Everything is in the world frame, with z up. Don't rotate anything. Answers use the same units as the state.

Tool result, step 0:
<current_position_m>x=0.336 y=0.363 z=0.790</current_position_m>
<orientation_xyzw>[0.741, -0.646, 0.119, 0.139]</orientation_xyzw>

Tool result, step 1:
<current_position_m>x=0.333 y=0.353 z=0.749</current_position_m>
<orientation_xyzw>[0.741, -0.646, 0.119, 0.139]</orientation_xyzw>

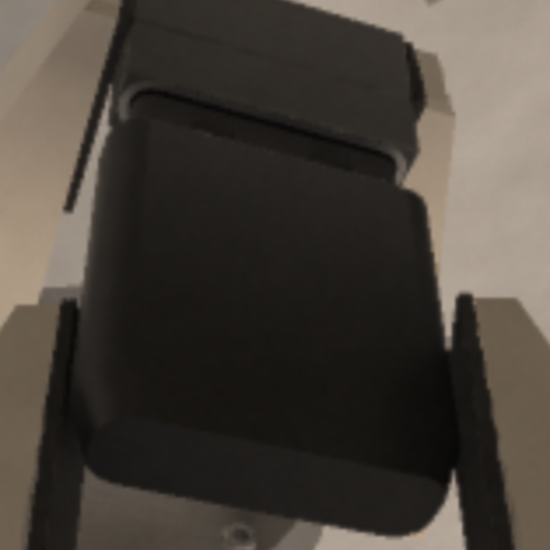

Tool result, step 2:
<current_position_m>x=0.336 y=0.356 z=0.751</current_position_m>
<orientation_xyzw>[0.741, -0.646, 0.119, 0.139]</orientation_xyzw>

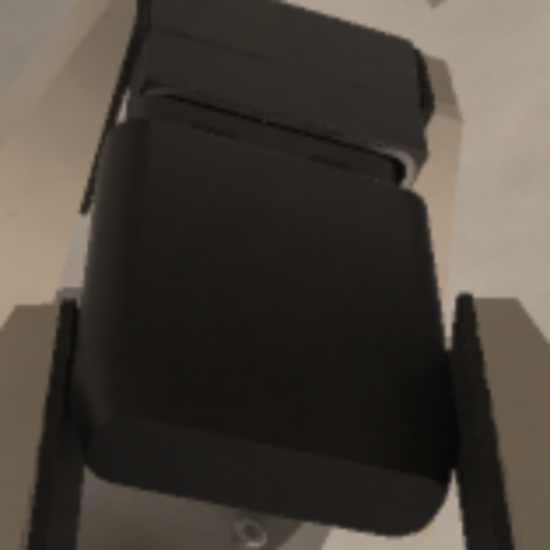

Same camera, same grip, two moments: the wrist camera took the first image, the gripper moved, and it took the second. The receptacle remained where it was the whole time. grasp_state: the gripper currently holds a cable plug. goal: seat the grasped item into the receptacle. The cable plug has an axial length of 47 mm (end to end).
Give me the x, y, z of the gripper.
x=0.336 y=0.356 z=0.751

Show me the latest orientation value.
[0.741, -0.646, 0.119, 0.139]

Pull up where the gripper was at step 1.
x=0.333 y=0.353 z=0.749
